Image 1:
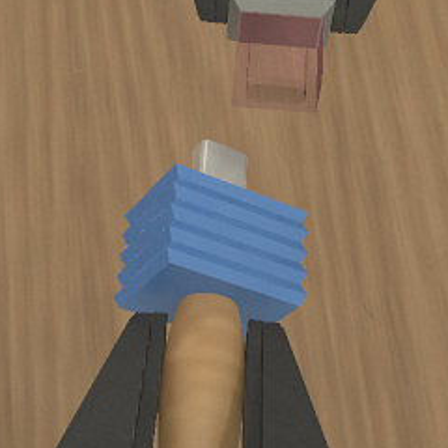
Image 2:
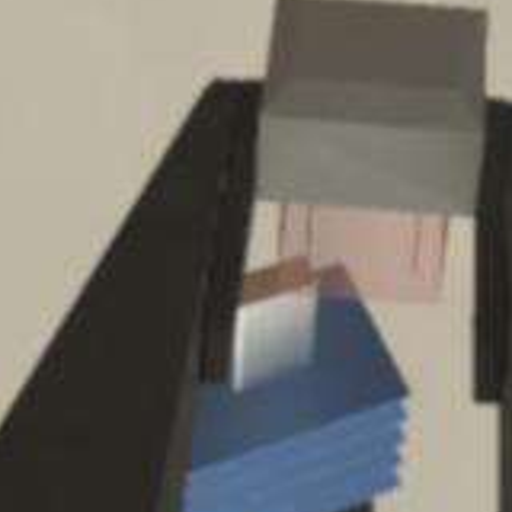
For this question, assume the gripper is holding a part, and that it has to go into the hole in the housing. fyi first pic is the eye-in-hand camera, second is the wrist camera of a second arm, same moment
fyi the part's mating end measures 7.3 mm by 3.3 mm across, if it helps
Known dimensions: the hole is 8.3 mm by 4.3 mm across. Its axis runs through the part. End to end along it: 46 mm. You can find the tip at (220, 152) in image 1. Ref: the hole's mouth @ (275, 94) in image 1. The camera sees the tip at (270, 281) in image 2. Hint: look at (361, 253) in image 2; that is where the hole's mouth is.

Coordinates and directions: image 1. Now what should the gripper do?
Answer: Tilt the part's back end 5.0° away from the camera, pivoting on its tip. Twist it 27.0° counterclockwise, as seen from its back end. Shift the part 7 mm right and 3 mm toward the camera. Then push it straight in.
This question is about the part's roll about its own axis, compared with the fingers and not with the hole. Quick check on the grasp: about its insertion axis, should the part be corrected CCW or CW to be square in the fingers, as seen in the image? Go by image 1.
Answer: CCW
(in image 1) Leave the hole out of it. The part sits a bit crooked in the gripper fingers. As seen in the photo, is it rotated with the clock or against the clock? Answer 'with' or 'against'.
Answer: with
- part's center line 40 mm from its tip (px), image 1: (198, 436)
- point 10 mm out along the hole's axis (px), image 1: (272, 156)
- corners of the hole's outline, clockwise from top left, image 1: (247, 83), (307, 87), (303, 104), (245, 100)
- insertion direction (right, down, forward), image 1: [0.05, -0.82, 0.57]
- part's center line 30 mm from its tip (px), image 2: (261, 508)
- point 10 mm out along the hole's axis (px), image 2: (355, 329)
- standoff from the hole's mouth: 8 mm
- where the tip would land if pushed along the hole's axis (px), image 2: (273, 216)
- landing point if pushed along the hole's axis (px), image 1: (224, 100)
